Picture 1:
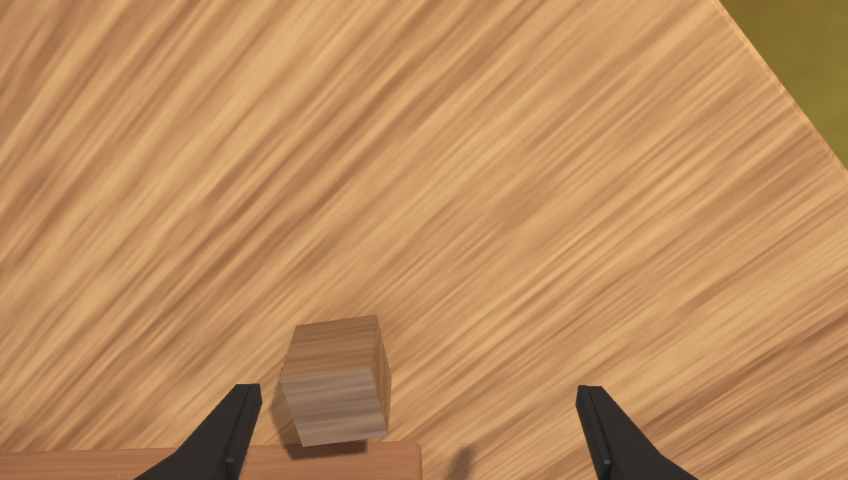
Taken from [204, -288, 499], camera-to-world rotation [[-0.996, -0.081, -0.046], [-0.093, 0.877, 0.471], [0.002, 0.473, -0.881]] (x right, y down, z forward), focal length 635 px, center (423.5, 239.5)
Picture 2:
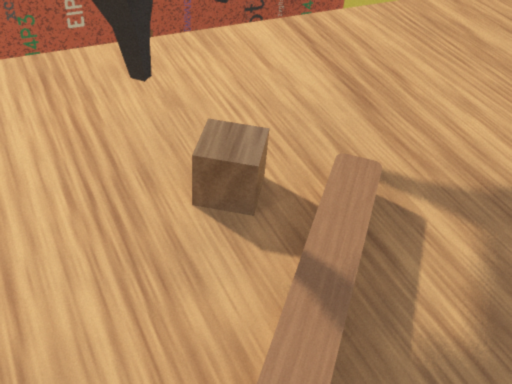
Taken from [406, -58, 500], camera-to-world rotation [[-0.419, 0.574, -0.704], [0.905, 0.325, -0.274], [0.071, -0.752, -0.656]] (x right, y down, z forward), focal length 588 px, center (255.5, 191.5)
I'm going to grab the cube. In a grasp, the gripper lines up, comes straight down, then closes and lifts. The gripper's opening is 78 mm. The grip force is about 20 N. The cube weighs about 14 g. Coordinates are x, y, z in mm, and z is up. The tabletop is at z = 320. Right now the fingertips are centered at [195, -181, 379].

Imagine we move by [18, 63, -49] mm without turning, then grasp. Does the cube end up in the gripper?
No.

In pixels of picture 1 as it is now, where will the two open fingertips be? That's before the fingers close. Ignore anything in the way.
[244, 430] and [461, 431]

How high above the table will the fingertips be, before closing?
10 mm

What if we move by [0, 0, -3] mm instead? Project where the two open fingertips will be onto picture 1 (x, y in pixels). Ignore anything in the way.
[264, 384] and [573, 386]

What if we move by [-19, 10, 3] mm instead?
[334, 436] and [643, 438]
